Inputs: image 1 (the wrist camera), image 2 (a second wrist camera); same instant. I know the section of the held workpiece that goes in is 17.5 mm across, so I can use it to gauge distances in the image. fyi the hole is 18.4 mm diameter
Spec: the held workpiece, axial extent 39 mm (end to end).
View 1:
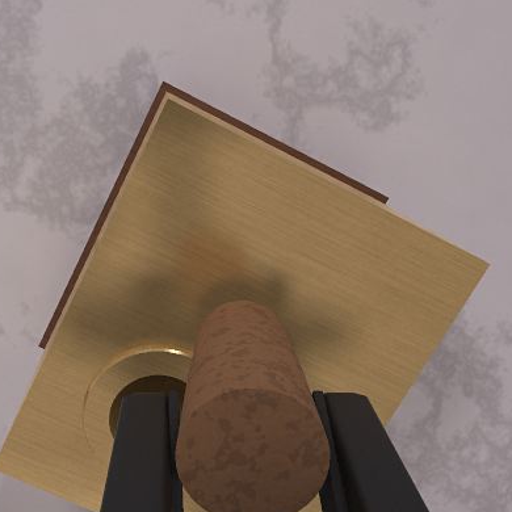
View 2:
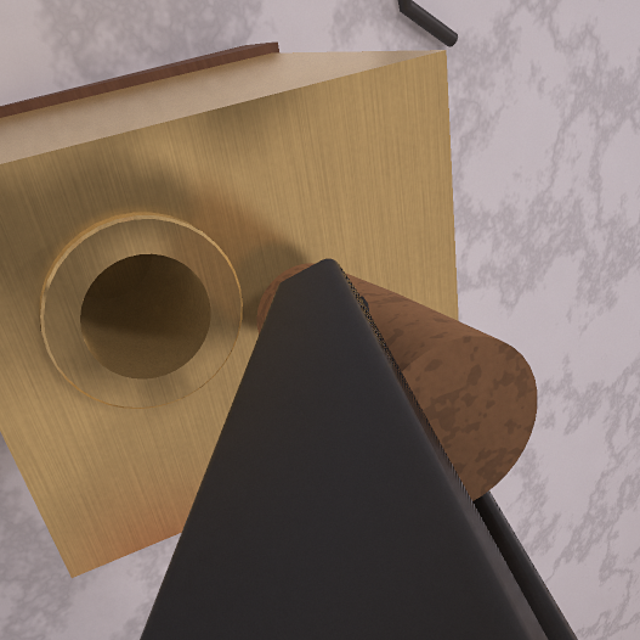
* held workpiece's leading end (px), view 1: (241, 342)
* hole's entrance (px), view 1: (158, 420)
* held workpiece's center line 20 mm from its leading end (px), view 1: (246, 392)
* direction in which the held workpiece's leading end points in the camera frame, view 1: [0.06, -0.31, 0.95]
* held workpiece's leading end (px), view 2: (307, 315)
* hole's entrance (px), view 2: (147, 318)
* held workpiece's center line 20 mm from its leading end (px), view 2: (368, 362)
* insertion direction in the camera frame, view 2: [-0.37, -0.42, 0.83]
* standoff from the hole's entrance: 0.005 m
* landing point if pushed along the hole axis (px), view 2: (294, 305)
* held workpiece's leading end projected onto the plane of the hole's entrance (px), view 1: (238, 333)
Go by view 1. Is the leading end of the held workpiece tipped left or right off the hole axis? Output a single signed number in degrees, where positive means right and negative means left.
4.1
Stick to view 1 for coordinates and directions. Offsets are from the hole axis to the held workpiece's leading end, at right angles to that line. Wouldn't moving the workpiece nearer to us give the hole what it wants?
No
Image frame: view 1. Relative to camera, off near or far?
Near
